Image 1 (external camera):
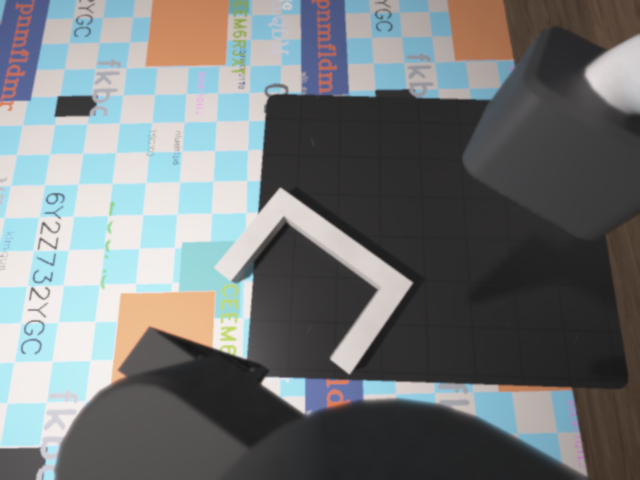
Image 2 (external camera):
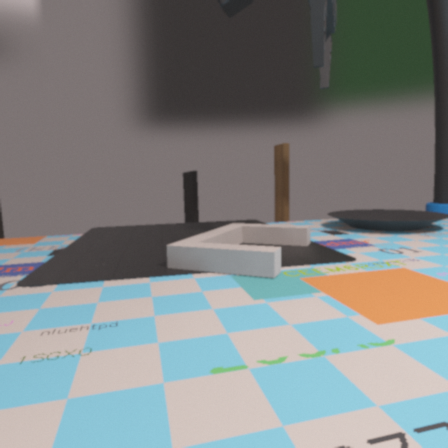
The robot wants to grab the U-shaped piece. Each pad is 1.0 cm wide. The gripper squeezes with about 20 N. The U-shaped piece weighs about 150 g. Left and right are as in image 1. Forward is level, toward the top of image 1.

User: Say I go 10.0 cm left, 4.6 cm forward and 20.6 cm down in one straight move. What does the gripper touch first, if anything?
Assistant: The table
